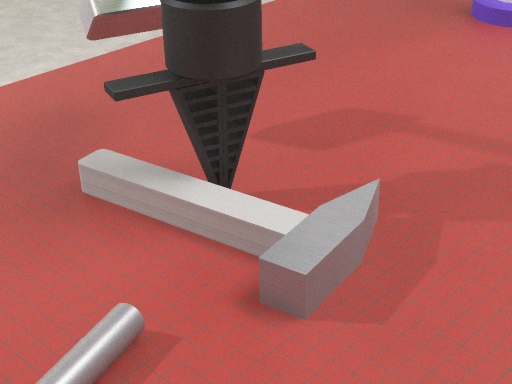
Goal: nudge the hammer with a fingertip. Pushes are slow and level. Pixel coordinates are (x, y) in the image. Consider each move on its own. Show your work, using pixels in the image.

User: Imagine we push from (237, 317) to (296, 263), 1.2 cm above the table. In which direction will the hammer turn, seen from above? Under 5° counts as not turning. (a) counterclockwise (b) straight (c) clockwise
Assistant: Center of mass: (311, 244)
Looking along the push, its line passes 0.1 cm right of the center of mass.
That leaves almost no lever to turn it.
Answer: b

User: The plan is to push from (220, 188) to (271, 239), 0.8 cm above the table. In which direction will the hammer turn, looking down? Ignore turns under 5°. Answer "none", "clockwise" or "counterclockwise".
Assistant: Center of mass: (311, 244)
Looking along the push, its line passes 1.3 cm right of the center of mass.
Pushing on the right turns it counterclockwise.
Answer: counterclockwise

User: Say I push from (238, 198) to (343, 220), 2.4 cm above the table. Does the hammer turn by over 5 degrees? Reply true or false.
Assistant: Center of mass: (311, 244)
Looking along the push, its line passes 1.5 cm left of the center of mass.
Pushing on the left turns it clockwise.
Answer: true

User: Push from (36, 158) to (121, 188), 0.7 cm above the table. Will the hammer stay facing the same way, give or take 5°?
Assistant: Center of mass: (311, 244)
The line of the push goes through the center of mass.
That leaves almost no lever to turn it.
Answer: Yes.

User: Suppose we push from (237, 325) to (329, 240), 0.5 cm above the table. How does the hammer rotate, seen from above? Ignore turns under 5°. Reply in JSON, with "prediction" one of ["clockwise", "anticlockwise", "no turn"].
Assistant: Center of mass: (311, 244)
The line of the push goes through the center of mass.
That leaves almost no lever to turn it.
Answer: {"prediction": "no turn"}

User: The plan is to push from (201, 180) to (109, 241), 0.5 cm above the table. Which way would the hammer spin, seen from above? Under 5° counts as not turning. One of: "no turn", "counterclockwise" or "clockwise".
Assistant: Center of mass: (311, 244)
Looking along the push, its line passes 10.7 cm right of the center of mass.
Pushing on the right turns it counterclockwise.
Answer: counterclockwise
